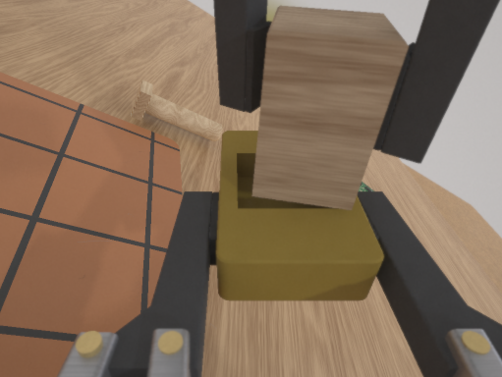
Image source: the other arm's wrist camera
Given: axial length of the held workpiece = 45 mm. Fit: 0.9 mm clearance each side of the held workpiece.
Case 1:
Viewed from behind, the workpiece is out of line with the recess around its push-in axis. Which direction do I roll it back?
Counterclockwise
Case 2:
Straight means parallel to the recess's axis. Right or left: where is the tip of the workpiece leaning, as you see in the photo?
left
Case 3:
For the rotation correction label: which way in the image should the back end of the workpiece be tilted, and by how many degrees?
Left, 2°
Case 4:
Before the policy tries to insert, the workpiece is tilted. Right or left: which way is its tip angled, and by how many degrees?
Left, 2 degrees
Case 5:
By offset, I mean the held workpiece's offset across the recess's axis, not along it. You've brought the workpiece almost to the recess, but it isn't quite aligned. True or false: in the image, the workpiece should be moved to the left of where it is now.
True
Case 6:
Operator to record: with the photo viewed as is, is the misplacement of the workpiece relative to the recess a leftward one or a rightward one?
Rightward
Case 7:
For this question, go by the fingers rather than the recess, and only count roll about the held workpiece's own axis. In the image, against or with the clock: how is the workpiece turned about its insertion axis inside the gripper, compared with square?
against the clock
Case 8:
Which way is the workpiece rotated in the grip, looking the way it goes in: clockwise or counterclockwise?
counterclockwise
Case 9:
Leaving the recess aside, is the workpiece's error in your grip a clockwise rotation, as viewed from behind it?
No
